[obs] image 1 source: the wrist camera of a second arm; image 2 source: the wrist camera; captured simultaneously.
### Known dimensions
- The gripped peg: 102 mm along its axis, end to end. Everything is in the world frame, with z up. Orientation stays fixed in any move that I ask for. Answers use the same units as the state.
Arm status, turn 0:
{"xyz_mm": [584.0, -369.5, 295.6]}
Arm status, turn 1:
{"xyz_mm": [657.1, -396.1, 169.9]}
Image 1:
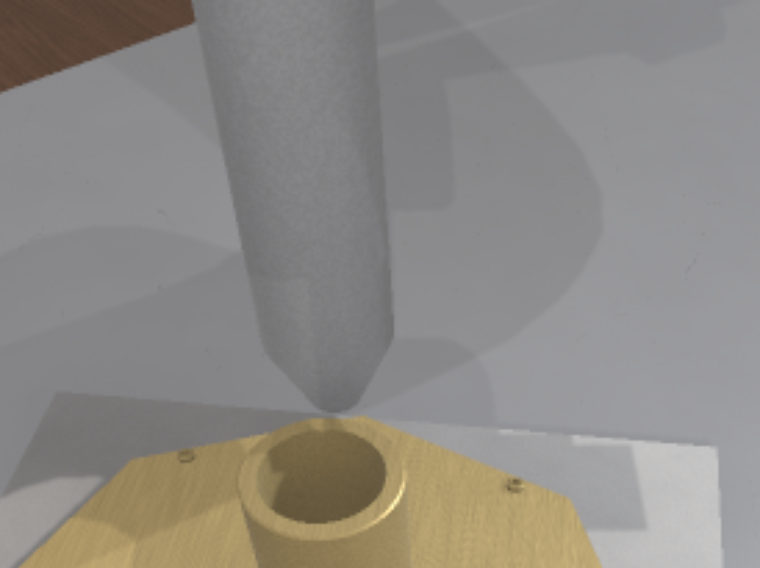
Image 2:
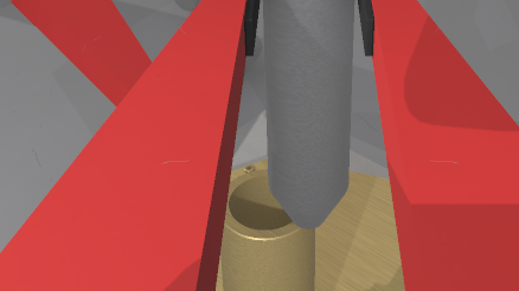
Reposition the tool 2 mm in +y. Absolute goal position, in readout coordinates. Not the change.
[657.1, -394.1, 169.9]
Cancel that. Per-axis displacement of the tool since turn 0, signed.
[73.1, -26.6, -125.7]
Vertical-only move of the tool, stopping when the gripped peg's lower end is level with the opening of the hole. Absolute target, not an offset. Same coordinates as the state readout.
[657.1, -396.1, 166.0]
